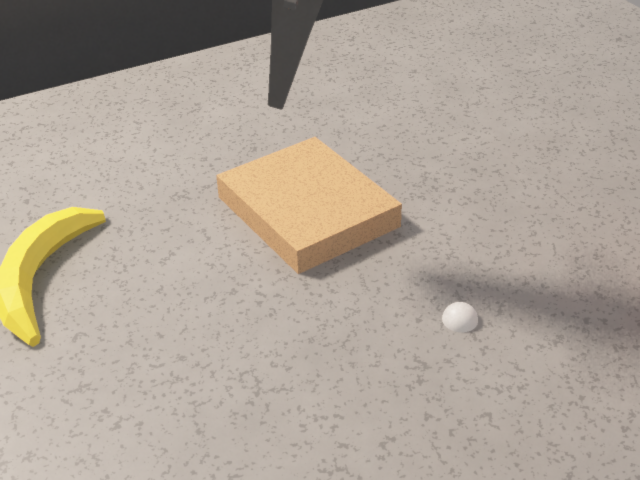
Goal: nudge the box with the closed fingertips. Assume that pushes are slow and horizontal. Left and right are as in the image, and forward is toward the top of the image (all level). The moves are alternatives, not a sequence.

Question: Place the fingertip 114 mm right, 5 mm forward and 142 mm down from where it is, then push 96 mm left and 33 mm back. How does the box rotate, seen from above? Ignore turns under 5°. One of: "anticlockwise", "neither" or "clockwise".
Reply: clockwise

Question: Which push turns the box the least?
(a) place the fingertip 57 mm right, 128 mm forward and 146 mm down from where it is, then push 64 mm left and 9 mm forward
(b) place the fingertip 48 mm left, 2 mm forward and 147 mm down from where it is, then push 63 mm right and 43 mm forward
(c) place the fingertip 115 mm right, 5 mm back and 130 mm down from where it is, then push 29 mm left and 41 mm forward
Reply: (b)

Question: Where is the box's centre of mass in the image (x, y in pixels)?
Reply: [307, 200]

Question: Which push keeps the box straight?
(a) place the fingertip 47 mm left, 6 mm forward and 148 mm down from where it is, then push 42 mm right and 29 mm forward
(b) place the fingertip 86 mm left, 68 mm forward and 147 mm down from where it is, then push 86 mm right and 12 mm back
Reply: (a)

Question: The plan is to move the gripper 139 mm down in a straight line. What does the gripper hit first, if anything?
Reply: The box

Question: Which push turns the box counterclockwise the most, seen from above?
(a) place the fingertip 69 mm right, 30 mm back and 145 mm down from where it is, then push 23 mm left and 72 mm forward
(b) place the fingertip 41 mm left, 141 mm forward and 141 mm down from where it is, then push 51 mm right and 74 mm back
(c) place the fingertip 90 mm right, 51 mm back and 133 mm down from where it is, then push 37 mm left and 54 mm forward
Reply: (a)

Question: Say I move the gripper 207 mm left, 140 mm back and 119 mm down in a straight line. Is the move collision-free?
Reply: Yes

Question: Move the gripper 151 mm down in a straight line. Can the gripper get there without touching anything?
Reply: No.
